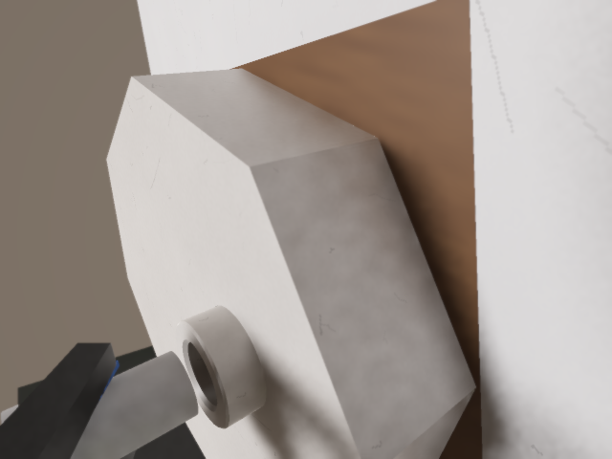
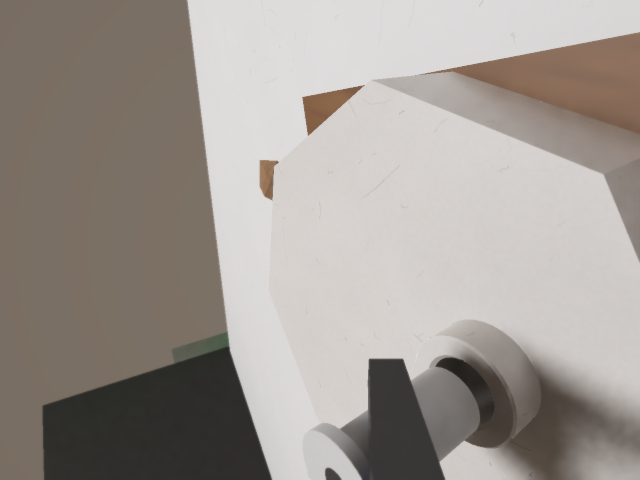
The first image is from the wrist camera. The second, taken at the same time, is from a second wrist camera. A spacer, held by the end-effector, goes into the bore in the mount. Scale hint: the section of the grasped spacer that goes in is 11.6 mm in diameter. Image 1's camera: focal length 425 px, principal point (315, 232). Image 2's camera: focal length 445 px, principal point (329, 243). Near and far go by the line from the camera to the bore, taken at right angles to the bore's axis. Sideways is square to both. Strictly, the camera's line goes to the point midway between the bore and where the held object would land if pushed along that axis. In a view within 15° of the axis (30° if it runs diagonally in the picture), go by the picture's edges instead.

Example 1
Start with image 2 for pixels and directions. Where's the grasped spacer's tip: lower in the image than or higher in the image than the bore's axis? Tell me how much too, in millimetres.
0.1 mm higher
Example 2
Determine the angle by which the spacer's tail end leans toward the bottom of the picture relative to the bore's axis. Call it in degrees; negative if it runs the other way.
0
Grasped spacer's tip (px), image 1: (182, 382)
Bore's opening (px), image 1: (198, 375)
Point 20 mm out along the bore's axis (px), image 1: (72, 439)
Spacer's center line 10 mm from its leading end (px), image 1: (122, 413)
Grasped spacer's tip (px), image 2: (448, 400)
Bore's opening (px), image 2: (459, 392)
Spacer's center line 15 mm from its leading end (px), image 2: (383, 450)
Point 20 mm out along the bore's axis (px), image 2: (372, 459)
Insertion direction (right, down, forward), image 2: [0.78, -0.28, 0.56]
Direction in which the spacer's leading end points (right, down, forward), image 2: [0.78, -0.28, 0.56]
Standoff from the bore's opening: 2.9 mm
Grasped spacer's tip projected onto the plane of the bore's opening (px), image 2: (459, 392)
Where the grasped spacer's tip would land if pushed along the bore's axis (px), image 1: (198, 374)
